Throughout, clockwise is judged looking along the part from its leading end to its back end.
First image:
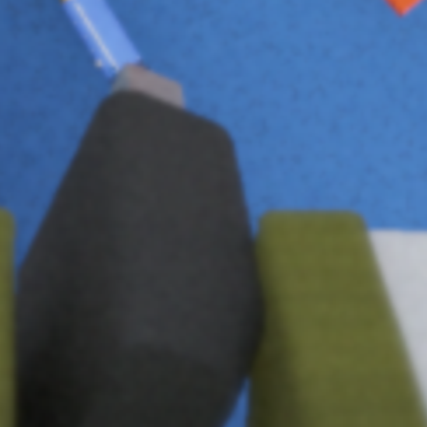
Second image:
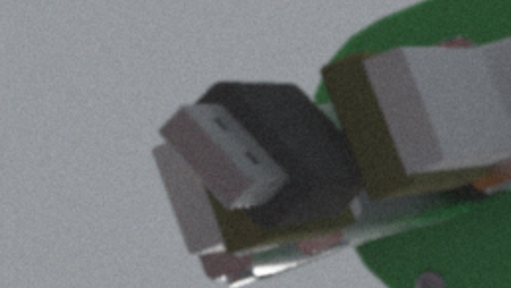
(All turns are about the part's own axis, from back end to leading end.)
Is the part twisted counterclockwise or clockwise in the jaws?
counterclockwise

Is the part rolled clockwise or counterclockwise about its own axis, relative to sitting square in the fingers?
counterclockwise
